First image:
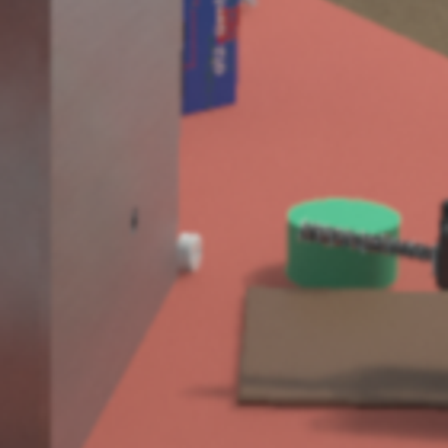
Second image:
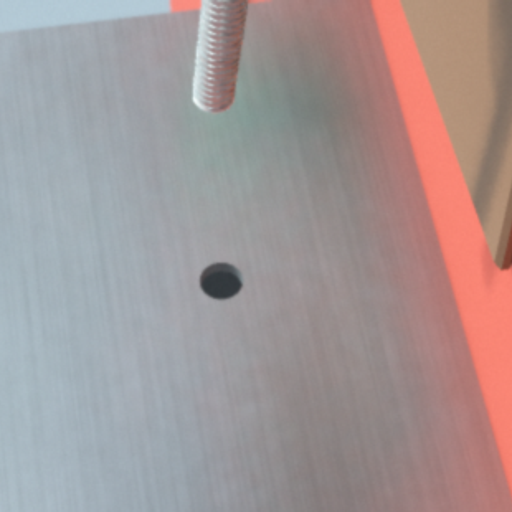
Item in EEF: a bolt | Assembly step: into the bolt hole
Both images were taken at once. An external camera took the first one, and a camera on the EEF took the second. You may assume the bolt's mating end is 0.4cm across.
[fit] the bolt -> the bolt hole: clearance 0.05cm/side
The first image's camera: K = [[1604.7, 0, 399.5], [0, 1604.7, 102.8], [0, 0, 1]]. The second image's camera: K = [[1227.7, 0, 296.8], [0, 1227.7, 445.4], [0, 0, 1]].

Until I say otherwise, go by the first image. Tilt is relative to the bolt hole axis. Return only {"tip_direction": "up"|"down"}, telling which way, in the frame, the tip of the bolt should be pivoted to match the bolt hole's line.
{"tip_direction": "down"}
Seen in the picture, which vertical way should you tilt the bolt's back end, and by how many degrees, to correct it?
Up, 6°
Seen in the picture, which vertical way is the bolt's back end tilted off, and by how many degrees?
Down, 6°
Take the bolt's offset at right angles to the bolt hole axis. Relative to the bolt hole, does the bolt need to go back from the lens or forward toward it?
Forward toward the lens, 1.4 mm.
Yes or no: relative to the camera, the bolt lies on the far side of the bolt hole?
Yes
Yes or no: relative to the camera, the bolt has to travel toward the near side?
Yes
